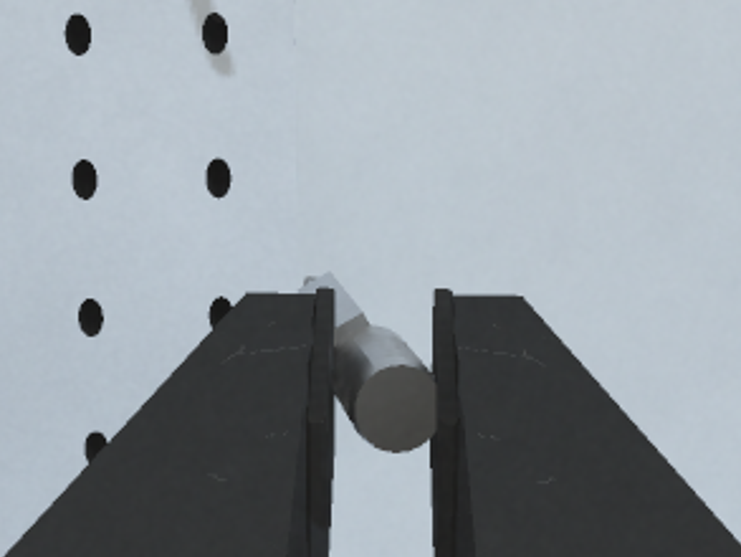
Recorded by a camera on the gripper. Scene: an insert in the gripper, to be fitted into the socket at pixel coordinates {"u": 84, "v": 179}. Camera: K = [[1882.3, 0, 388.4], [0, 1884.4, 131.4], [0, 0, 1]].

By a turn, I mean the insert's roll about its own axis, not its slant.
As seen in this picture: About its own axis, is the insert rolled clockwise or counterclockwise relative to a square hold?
counterclockwise
